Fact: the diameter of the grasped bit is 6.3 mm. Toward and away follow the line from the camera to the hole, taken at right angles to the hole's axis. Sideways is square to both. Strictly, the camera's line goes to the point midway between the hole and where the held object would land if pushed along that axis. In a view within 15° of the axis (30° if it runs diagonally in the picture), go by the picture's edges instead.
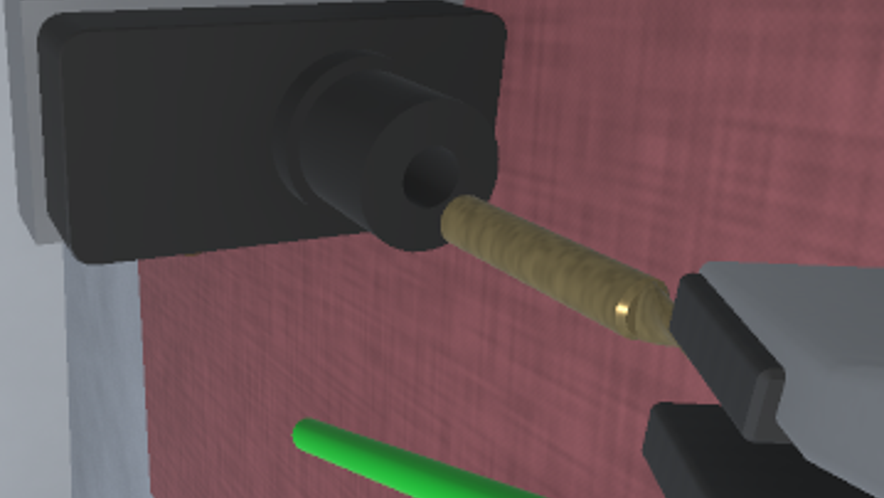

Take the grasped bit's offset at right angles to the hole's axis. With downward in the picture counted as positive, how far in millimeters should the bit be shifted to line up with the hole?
-3 mm
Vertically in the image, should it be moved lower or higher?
Higher
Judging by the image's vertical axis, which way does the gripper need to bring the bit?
Up
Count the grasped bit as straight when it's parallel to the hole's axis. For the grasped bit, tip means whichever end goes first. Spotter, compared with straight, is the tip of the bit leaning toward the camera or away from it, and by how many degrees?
Away from the camera, 2°
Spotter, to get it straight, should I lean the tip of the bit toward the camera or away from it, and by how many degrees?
Toward the camera, 2°
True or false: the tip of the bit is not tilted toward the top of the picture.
True
